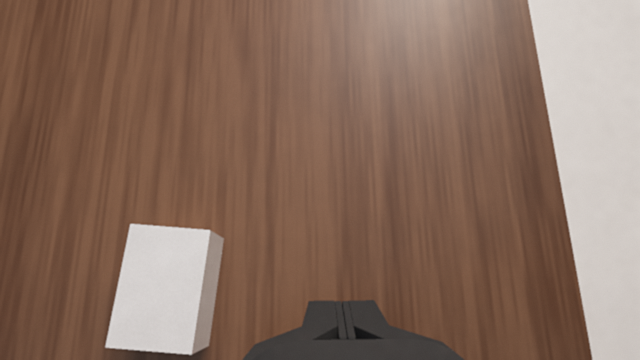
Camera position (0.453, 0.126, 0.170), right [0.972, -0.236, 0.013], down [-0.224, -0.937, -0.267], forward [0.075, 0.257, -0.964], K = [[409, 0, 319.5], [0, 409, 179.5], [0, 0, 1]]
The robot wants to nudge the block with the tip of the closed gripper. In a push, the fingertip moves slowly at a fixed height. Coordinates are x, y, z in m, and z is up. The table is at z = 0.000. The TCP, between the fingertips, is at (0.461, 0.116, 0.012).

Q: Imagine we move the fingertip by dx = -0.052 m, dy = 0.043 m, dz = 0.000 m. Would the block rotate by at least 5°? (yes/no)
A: yes

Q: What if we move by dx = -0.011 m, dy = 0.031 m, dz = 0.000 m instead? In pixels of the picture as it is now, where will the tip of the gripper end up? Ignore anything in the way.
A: (294, 239)

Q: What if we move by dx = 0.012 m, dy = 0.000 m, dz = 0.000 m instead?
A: (372, 305)

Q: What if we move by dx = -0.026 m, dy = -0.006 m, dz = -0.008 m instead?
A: (276, 344)
